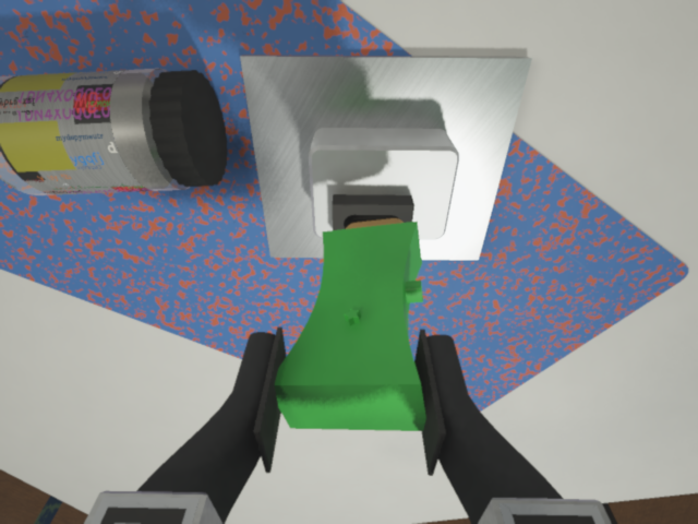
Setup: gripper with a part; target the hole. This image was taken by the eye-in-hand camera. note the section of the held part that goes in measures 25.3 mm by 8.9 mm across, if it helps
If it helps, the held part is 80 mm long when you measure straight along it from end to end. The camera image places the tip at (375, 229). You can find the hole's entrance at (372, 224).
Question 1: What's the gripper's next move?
Tilt the part's tail end 7.0° to the right, pivoting on its tip. Turn it 12.3° clockwise, as seen from its tail end. Move the part 1.1 mm to the left and 7.4 mm away from the viewer. Then slide it straight in.

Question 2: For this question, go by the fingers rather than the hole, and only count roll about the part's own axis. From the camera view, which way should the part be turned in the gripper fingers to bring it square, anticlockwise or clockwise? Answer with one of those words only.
clockwise

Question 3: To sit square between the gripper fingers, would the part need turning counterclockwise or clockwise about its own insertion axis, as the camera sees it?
Clockwise

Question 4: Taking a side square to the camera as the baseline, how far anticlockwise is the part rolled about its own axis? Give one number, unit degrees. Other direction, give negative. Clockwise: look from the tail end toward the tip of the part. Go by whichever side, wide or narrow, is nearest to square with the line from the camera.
16.8

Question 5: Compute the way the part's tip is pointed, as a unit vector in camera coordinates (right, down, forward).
[0.14, -0.60, 0.79]

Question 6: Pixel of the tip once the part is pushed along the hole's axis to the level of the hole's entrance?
(373, 210)
